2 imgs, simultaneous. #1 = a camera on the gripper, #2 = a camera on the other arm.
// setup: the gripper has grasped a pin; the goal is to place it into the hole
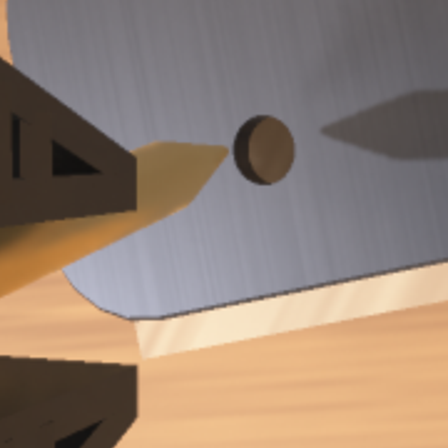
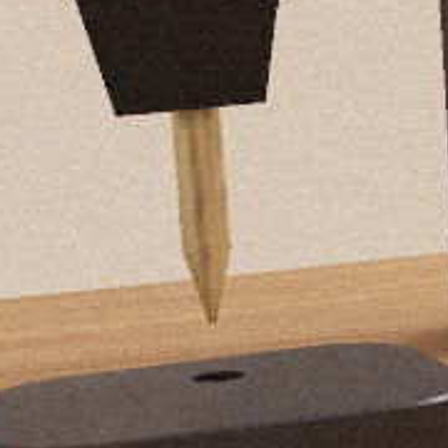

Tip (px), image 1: (224, 150)
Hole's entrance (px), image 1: (263, 150)
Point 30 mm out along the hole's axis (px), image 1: (18, 152)
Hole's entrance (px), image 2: (218, 376)
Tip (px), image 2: (212, 323)
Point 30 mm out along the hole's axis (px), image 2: (192, 105)
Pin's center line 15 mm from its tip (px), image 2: (201, 189)
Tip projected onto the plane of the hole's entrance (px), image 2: (217, 376)
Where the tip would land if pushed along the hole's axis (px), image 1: (264, 150)

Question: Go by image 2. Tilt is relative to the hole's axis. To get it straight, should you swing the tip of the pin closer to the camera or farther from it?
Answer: farther

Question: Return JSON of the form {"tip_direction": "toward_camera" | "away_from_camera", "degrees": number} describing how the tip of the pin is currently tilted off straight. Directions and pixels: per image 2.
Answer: {"tip_direction": "toward_camera", "degrees": 13.2}

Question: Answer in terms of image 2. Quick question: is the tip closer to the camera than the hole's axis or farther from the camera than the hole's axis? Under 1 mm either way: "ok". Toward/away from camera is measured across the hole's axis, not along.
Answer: ok

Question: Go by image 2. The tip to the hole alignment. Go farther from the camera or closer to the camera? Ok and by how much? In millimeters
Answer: 0 mm

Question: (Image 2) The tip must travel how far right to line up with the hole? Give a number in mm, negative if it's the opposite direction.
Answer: 0
